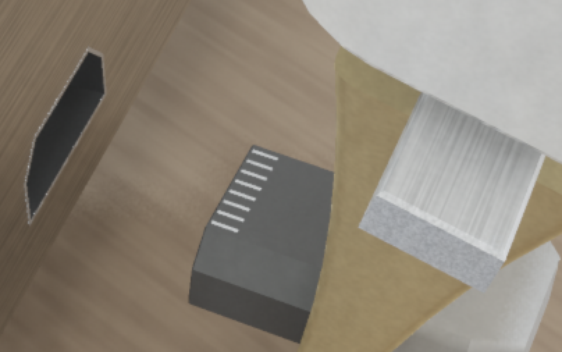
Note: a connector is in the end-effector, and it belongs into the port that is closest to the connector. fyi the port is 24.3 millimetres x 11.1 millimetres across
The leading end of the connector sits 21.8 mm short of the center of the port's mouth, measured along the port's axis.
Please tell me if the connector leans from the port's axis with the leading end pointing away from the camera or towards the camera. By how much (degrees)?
towards, 3°

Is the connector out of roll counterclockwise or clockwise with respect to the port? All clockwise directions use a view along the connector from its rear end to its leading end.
clockwise

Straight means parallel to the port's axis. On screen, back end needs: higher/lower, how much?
Higher, 5°

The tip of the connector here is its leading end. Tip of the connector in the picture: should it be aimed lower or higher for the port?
lower

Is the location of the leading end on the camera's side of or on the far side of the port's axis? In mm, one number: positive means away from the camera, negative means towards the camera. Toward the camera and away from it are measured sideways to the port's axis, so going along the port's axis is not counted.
7

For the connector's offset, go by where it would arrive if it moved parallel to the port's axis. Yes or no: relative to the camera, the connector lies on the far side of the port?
Yes

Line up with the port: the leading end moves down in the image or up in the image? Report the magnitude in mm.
up, 6 mm

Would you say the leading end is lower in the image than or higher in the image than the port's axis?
lower
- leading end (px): (225, 213)
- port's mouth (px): (65, 125)
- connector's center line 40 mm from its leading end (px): (522, 317)
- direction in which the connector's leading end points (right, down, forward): [-0.92, -0.30, 0.25]
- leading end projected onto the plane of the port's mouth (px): (70, 173)
